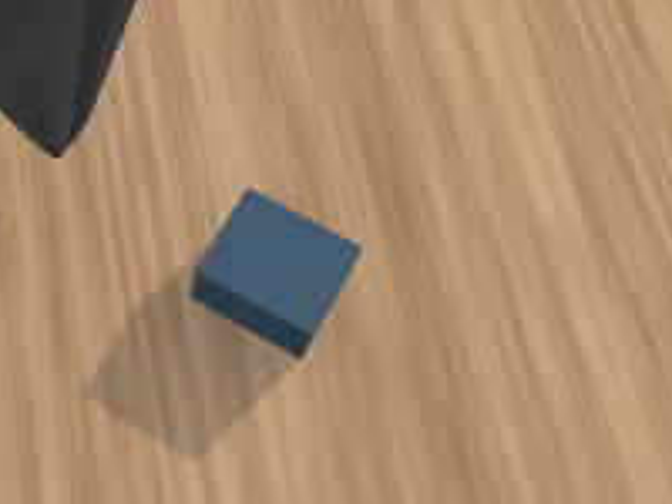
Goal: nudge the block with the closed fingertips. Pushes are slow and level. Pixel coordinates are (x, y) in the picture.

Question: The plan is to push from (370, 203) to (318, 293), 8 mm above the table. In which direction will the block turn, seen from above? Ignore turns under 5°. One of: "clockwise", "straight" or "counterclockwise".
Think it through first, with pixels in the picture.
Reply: In the picture, it goes mostly down.
The center of mass is at (274, 273).
The push's line passes right of the center of mass.
Pushing down, right of the center of mass, turns it clockwise.
Answer: clockwise
